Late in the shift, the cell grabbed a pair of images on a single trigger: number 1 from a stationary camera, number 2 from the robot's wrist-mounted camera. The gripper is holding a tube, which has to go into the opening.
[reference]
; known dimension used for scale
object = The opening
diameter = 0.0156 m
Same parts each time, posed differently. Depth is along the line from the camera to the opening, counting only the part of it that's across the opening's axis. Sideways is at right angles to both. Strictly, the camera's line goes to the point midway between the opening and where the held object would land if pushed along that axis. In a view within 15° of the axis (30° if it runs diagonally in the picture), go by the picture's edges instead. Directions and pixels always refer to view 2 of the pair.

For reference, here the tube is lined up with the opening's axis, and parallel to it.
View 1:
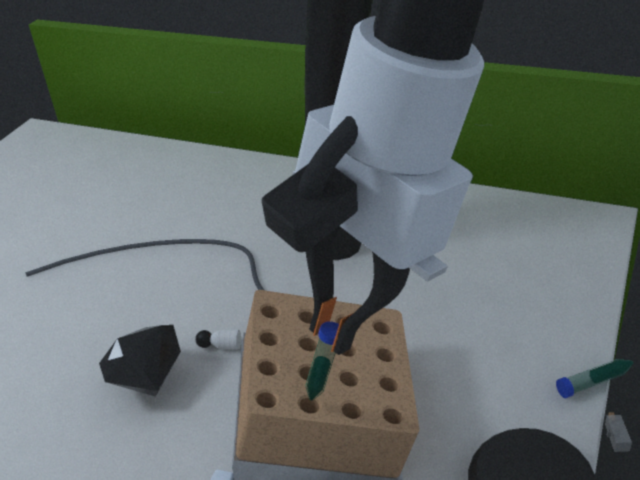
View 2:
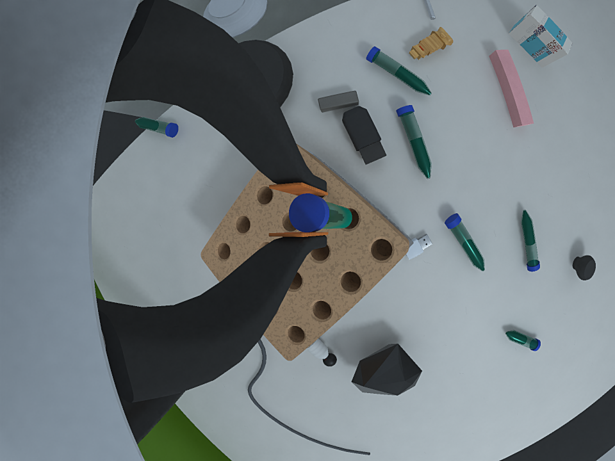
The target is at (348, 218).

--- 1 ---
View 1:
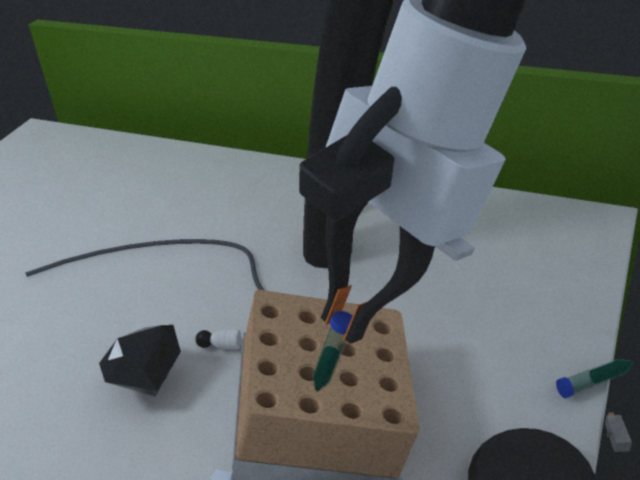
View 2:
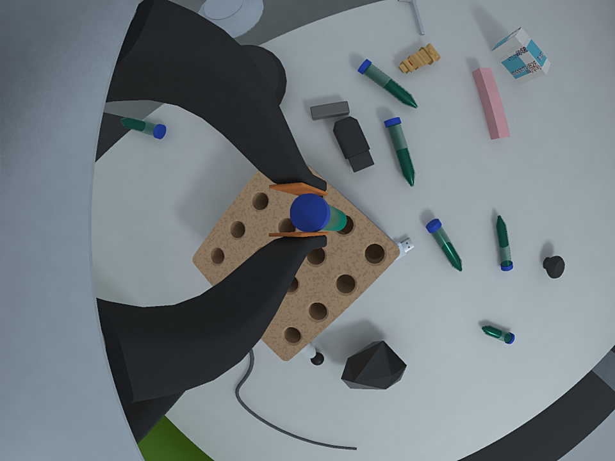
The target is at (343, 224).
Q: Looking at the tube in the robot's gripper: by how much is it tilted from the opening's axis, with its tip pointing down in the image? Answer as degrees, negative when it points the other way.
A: +2

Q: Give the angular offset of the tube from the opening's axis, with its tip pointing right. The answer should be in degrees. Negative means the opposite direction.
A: +3

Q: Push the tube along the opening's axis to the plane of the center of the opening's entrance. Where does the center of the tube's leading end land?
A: (342, 221)

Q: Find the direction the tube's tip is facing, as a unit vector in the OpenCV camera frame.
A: [0.31, 0.02, 0.95]

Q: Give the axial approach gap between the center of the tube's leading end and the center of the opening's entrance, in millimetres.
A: 17.7

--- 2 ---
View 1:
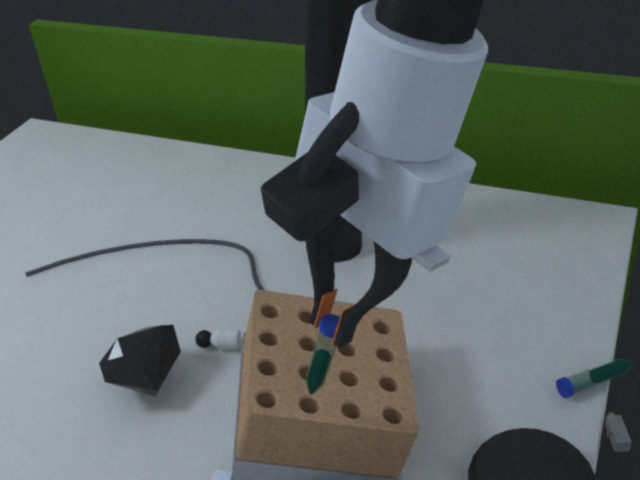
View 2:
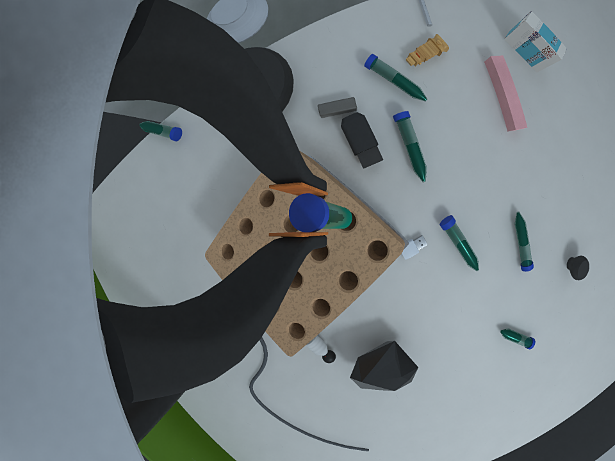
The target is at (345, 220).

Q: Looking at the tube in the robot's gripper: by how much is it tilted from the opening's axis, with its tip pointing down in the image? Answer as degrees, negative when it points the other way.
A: 0

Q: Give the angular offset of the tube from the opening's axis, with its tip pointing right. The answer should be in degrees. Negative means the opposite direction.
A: 0

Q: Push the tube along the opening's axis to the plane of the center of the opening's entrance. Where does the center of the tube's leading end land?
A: (351, 219)

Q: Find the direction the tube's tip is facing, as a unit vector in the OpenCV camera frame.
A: [0.38, -0.01, 0.93]

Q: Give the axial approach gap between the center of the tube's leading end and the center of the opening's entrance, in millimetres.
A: 16.2

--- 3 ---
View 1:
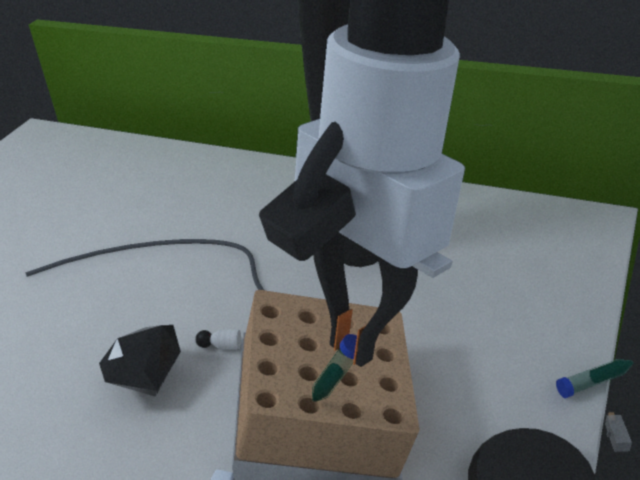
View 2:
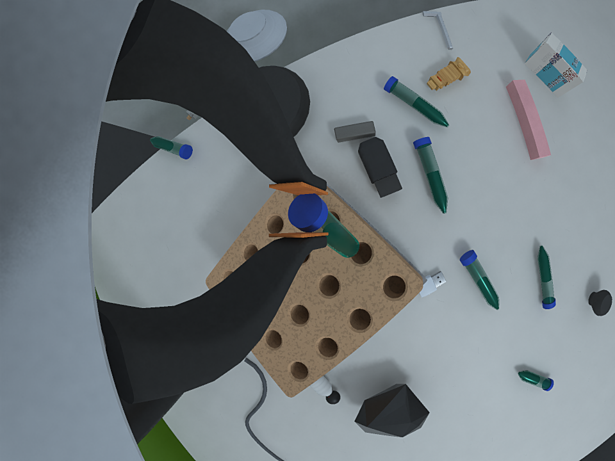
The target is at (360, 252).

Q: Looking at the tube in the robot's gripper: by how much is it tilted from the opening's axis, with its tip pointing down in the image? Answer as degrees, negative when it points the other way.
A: +12

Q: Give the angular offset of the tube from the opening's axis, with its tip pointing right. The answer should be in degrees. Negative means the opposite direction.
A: +3

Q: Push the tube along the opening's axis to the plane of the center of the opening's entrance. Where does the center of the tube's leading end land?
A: (355, 252)

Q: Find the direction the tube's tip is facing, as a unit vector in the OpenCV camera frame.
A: [0.46, 0.33, 0.83]

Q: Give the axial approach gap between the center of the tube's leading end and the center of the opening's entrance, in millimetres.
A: 2.7

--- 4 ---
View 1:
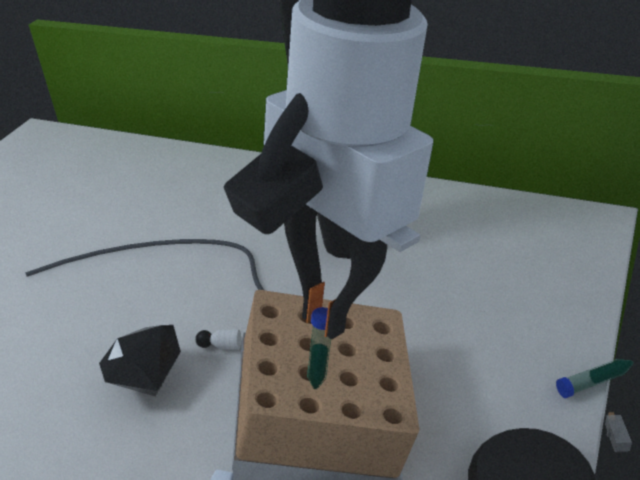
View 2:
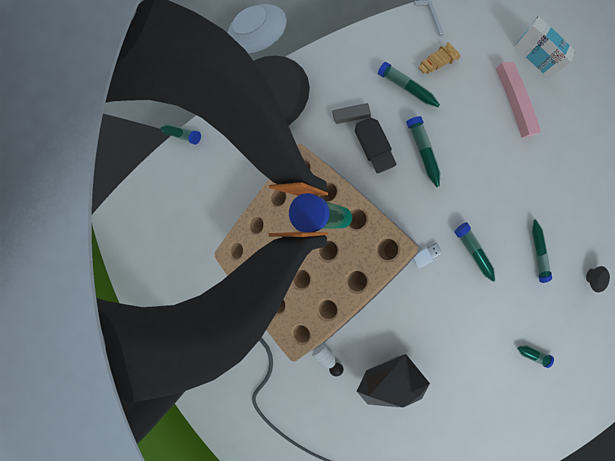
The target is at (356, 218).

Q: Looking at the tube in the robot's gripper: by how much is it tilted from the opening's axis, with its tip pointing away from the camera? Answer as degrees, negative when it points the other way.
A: +6

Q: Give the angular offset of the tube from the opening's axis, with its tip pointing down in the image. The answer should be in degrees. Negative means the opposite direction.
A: -4

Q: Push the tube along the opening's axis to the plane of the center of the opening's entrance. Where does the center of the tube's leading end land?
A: (352, 220)

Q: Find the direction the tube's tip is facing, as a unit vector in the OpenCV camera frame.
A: [0.38, -0.01, 0.93]

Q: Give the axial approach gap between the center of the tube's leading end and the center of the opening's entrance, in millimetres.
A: 14.5

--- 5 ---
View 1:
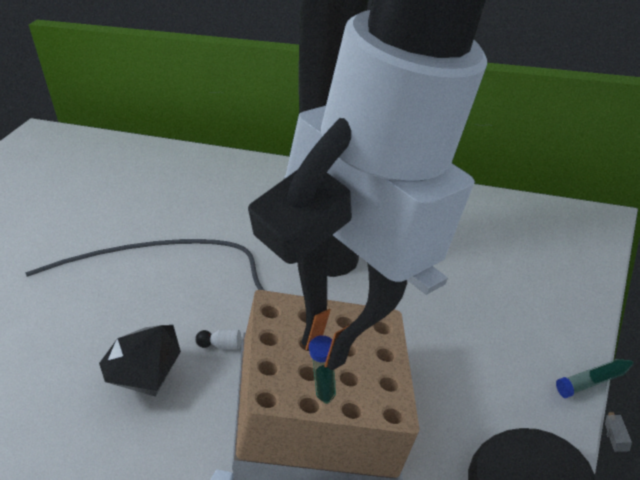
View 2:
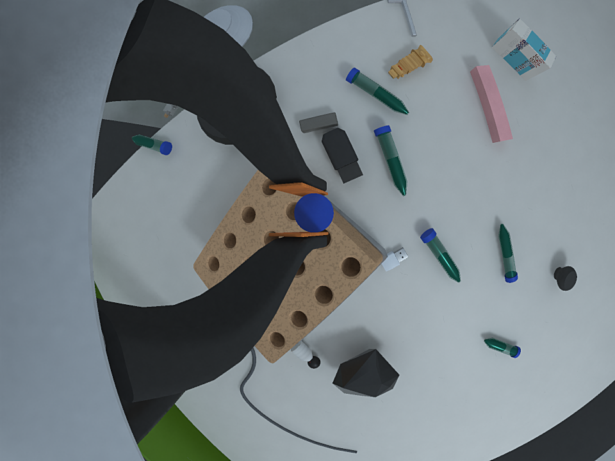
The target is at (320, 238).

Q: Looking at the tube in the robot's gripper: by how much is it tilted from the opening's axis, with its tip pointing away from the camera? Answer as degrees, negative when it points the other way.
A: +19

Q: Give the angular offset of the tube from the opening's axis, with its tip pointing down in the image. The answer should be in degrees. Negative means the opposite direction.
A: -2

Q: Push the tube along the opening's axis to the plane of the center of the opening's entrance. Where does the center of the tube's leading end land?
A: (326, 216)

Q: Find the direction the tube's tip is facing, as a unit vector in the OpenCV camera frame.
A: [0.06, -0.04, 1.00]

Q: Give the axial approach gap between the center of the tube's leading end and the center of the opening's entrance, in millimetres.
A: 22.0
